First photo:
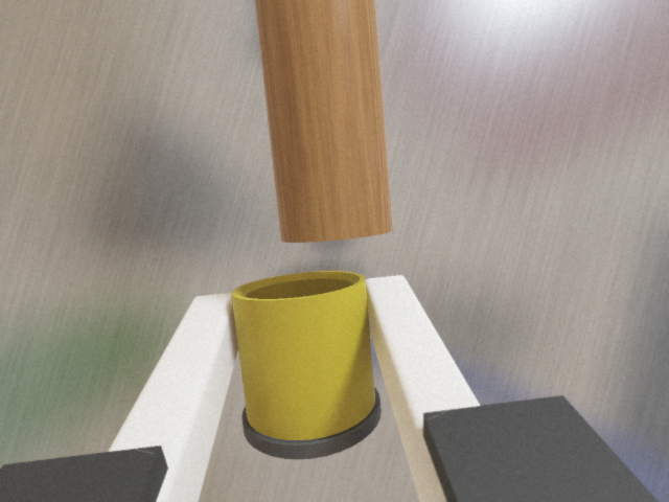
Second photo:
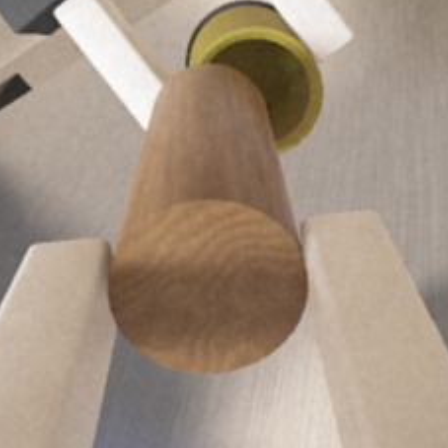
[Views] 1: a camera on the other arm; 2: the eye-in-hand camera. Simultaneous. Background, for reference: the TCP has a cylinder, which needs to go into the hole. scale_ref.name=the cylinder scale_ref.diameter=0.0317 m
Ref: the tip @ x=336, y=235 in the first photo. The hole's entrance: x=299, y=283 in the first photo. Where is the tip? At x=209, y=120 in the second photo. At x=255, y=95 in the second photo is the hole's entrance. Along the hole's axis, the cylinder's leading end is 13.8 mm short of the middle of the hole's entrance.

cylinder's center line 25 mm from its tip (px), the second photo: x=209, y=152
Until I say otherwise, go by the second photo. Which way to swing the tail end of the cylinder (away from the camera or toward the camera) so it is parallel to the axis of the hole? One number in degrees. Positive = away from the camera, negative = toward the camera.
0
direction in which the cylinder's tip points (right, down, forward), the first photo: [0.09, 0.99, 0.11]
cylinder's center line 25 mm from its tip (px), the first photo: x=328, y=145
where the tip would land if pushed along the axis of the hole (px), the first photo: x=341, y=283
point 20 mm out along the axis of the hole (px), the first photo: x=292, y=217
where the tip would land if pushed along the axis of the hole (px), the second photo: x=209, y=106
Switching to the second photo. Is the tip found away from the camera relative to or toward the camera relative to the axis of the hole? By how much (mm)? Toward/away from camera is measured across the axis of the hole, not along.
1.8 mm away
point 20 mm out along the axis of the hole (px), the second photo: x=259, y=116
